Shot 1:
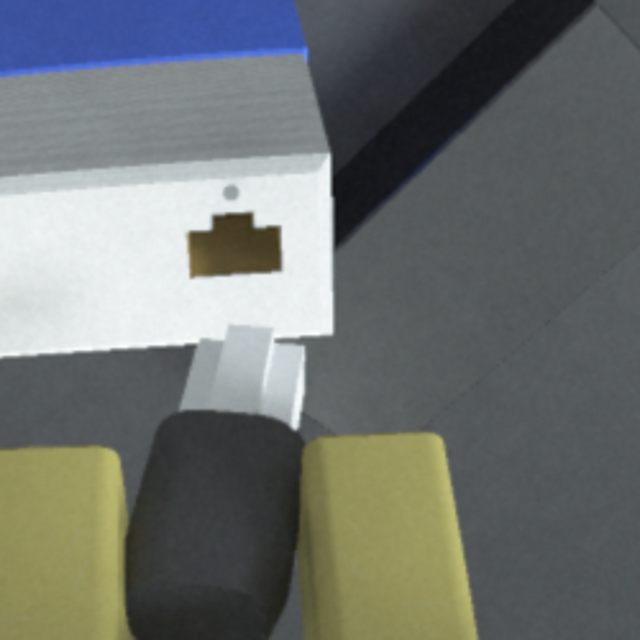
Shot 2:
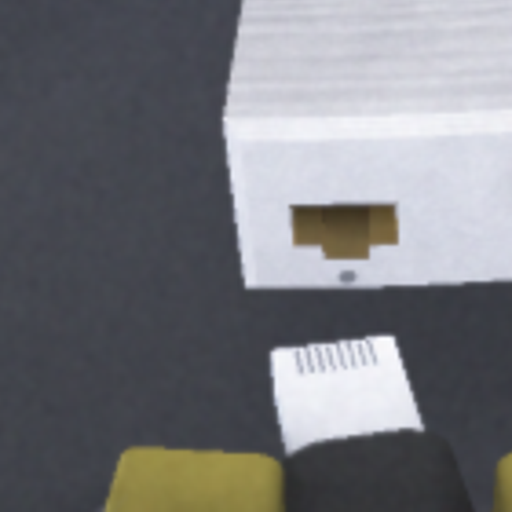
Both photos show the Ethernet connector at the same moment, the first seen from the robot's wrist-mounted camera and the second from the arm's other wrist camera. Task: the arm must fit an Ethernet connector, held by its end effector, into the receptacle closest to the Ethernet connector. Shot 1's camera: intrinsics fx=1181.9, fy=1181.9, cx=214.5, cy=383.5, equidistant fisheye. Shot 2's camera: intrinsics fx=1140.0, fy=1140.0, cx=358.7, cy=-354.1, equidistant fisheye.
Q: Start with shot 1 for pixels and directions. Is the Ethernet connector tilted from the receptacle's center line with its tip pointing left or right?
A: right
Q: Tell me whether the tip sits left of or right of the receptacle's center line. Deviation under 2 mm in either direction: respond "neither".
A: neither
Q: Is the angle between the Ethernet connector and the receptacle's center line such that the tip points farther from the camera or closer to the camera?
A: closer
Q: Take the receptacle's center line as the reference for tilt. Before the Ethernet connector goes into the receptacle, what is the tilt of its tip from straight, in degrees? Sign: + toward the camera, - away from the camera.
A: +4°
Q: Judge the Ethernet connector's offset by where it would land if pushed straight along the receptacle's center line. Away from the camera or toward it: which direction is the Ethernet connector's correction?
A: Toward the camera.
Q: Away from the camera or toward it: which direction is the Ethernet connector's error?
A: Away from the camera.
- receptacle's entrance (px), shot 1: (234,252)
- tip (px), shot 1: (252,363)
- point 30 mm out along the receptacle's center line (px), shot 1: (246,395)
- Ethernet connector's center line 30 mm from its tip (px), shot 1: (207,568)
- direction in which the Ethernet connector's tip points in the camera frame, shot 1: [0.16, -0.65, 0.74]
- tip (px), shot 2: (332,364)
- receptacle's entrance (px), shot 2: (344,225)
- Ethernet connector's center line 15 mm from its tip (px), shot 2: (362,476)
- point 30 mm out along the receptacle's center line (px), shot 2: (342,432)
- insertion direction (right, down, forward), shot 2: [0.00, -0.25, 0.97]
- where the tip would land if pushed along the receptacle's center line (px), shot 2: (335,217)
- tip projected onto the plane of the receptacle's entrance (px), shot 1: (243,261)
